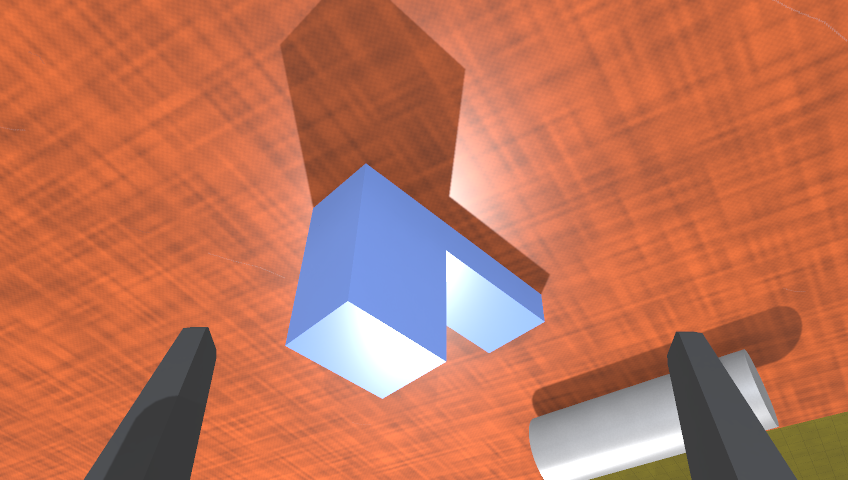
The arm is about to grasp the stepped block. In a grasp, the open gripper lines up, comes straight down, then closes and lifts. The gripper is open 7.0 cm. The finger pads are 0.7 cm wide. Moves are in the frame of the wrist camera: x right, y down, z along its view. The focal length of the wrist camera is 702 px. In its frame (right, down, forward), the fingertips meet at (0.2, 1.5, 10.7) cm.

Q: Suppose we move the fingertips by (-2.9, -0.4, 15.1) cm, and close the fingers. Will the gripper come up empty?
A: Yes.
